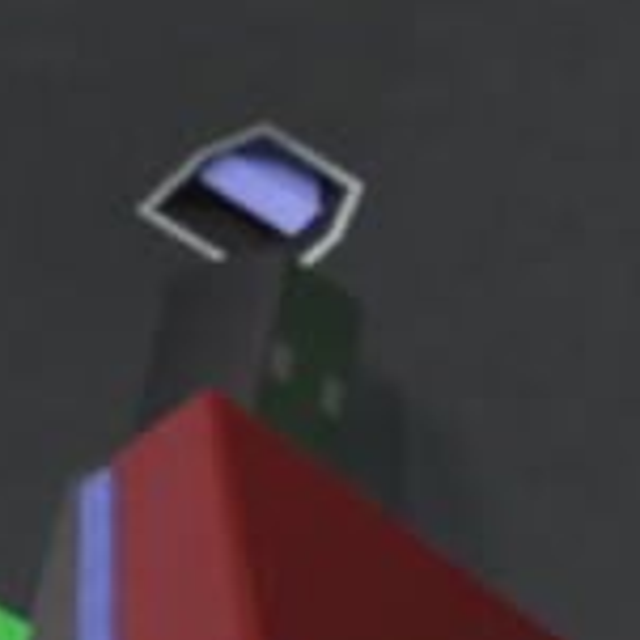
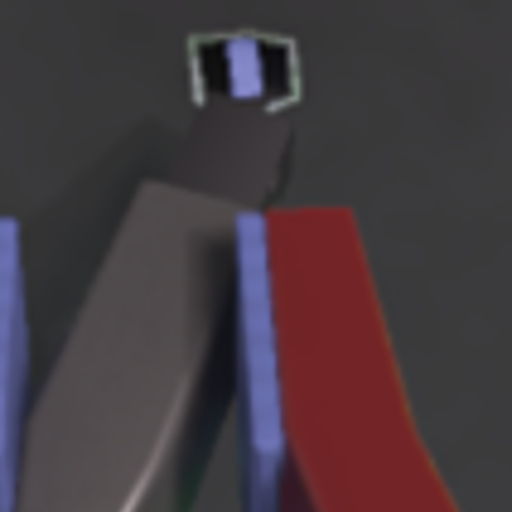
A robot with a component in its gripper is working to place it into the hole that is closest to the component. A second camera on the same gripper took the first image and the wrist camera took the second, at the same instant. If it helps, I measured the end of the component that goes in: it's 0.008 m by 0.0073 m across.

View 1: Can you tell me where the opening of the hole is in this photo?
(259, 204)
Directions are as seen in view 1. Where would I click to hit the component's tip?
(276, 293)
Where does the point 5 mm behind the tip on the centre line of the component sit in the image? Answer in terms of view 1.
(257, 381)
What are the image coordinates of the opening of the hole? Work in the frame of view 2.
(245, 74)
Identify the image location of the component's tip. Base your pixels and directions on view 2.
(250, 134)
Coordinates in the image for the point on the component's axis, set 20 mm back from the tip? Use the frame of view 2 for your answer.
(167, 331)
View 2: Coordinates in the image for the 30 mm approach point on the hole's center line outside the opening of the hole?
(271, 376)
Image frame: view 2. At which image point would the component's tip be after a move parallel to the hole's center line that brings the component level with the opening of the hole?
(246, 81)
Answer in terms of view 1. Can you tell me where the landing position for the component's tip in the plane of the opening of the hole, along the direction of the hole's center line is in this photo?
(271, 211)
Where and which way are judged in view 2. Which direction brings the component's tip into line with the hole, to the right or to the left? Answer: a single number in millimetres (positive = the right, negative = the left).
0.0
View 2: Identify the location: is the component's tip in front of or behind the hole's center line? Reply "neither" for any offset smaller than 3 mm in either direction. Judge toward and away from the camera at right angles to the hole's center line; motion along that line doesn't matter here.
neither
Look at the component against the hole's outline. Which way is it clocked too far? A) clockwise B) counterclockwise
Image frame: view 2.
A
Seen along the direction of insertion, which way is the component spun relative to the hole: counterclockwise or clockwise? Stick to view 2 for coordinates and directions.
It's spun clockwise.
